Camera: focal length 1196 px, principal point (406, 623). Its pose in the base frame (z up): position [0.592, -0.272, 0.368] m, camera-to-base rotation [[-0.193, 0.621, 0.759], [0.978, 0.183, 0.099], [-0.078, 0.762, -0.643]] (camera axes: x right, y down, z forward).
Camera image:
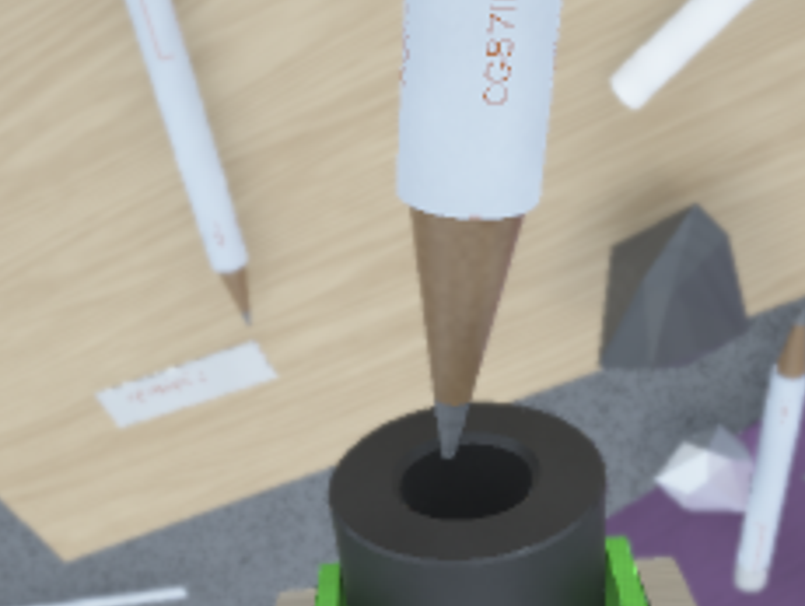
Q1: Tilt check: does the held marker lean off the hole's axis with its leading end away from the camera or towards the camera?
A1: Towards
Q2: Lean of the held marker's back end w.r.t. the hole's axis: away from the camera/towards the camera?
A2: Away
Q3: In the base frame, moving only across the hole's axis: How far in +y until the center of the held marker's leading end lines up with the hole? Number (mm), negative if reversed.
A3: 1.6
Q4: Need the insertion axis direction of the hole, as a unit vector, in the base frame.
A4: [0.94, 0.30, 0.13]
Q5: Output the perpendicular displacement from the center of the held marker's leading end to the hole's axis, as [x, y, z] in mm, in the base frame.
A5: [-0.9, 1.6, 3.0]
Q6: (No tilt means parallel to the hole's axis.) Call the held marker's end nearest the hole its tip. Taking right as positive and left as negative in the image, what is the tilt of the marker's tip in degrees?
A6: -9°
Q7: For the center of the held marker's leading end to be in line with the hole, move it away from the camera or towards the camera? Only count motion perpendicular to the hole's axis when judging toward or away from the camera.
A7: Towards
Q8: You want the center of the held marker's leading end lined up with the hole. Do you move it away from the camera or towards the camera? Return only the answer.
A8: Towards
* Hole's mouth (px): (465, 474)
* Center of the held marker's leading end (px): (448, 454)
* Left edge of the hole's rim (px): (398, 480)
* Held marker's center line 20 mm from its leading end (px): (463, 252)
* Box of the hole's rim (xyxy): [399, 436, 532, 514]
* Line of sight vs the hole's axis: 55°
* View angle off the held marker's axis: 60°
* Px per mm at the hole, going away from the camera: 6.1
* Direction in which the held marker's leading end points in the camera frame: [-0.04, 0.78, 0.62]
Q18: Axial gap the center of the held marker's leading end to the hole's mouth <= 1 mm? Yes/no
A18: Yes
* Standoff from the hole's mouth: 0.2 mm
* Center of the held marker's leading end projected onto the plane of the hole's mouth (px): (448, 456)
